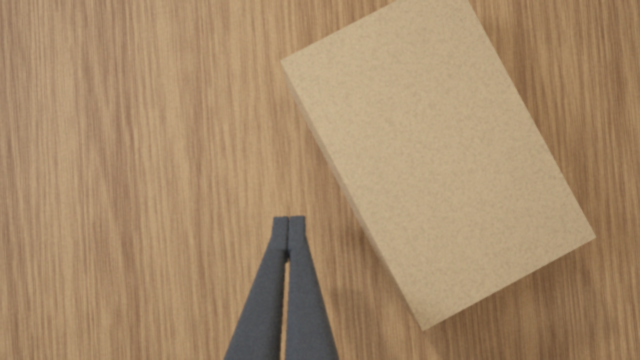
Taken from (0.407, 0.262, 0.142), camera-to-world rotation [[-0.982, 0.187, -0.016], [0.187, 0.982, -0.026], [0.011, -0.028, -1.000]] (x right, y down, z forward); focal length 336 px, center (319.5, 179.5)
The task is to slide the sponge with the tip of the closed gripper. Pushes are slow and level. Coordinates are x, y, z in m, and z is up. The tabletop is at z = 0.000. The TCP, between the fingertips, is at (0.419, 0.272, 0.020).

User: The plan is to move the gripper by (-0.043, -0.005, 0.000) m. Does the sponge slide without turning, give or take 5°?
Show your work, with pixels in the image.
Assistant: The push goes from (289, 223) to (403, 186).
In the image, it goes mostly right.
The center of mass is at (424, 153). Projected to the push's height, it's at (429, 151).
The push's line passes below the center of mass.
Pushing right, below the center of mass, turns it counterclockwise.
Answer: No

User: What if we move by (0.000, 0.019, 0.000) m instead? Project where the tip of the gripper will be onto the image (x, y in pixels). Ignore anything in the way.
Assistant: (299, 275)

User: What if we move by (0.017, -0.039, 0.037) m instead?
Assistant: (184, 99)

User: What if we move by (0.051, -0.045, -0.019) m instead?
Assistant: (152, 136)

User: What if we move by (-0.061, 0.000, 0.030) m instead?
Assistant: (502, 191)

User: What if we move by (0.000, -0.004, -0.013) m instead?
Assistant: (290, 210)

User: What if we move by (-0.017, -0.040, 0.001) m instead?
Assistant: (314, 104)
